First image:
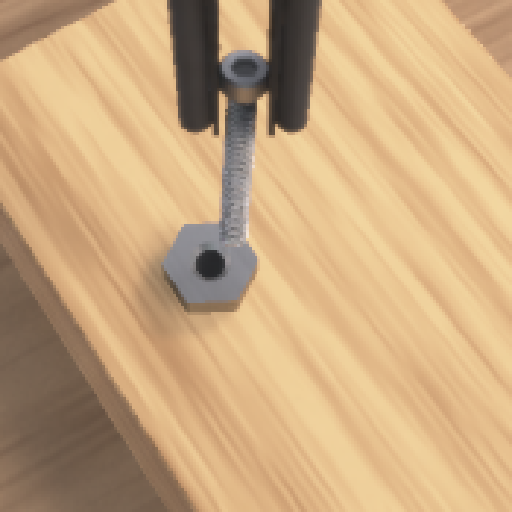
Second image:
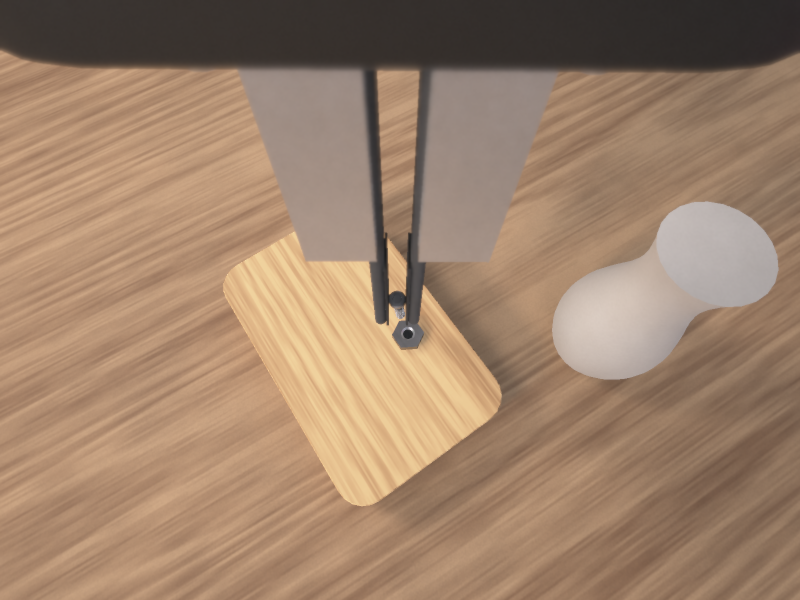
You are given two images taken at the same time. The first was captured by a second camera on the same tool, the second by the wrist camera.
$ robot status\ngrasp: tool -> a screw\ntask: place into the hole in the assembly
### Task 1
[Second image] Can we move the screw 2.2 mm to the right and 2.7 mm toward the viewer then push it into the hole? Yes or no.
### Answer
No. Swing the screw's back end 10° away from the viewer, pivoting on its tip. Then make that move, and guide it straight in.
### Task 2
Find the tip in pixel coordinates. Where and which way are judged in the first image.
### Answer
(233, 235)
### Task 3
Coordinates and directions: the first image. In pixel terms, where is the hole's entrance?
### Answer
(210, 261)
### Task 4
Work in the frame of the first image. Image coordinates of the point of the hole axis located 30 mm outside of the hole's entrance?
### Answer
(213, 135)
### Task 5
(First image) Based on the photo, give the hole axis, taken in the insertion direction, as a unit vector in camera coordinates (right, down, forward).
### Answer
[-0.04, 0.53, 0.85]
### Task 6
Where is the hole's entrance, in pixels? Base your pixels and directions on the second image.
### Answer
(408, 333)
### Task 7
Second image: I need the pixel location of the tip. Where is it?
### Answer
(400, 314)
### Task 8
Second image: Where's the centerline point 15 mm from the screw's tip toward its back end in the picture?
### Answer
(398, 306)
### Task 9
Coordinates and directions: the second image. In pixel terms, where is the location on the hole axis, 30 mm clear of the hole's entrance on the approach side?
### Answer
(407, 304)
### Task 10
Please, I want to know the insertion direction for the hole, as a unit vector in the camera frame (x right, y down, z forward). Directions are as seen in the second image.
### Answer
[0.02, 0.35, 0.94]
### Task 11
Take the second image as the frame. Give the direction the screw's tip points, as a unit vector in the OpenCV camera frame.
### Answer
[0.04, 0.19, 0.98]
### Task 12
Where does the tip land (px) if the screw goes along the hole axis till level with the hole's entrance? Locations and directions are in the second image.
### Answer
(401, 326)
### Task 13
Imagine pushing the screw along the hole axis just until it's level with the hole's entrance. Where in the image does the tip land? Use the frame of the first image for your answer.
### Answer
(230, 283)
